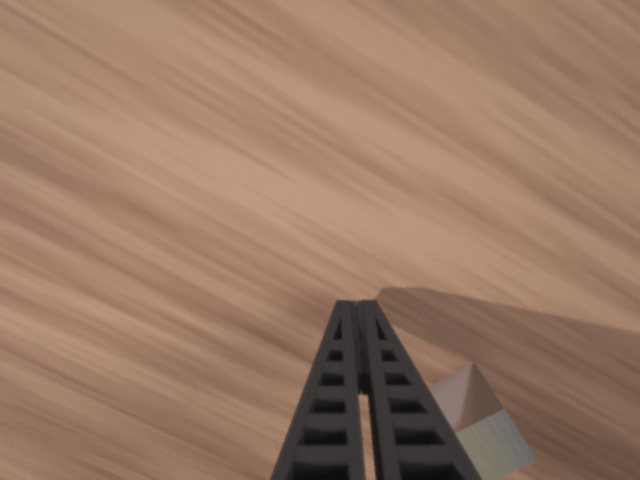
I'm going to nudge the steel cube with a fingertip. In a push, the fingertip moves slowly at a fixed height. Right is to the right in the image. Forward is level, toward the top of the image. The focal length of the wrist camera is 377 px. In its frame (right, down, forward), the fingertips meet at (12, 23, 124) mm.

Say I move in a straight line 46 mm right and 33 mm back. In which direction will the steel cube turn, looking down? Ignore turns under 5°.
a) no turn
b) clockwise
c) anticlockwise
b

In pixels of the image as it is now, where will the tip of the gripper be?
(481, 397)

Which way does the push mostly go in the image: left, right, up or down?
right

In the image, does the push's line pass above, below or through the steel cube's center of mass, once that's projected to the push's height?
Above it
